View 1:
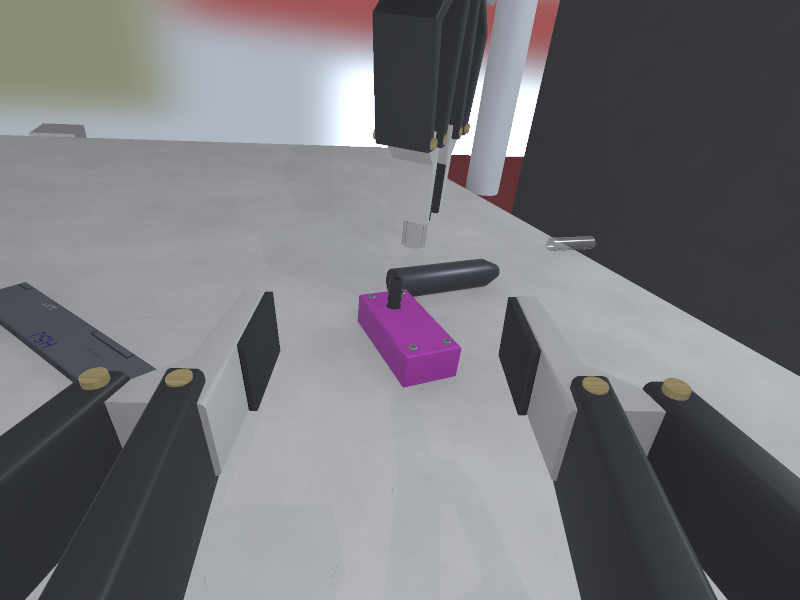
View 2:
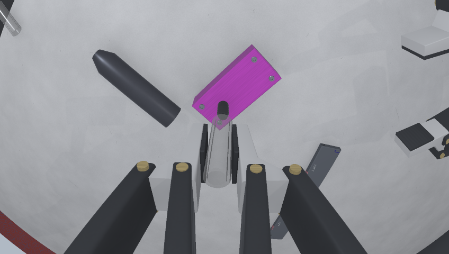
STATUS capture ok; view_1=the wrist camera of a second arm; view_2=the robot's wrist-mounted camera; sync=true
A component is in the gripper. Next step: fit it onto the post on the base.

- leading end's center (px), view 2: (222, 122)
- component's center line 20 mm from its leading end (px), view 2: (220, 142)
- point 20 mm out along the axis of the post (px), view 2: (222, 131)
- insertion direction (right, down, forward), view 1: [-0.10, 0.87, 0.48]
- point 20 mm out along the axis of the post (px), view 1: (400, 243)
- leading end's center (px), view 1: (413, 244)
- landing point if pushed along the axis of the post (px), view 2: (222, 107)
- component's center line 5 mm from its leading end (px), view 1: (414, 235)
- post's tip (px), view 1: (396, 278)
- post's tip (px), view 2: (222, 116)
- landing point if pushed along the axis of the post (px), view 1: (408, 281)
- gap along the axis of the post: 21.1 mm
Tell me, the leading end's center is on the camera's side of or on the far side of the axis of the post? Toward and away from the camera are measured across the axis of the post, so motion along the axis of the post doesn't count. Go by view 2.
camera's side
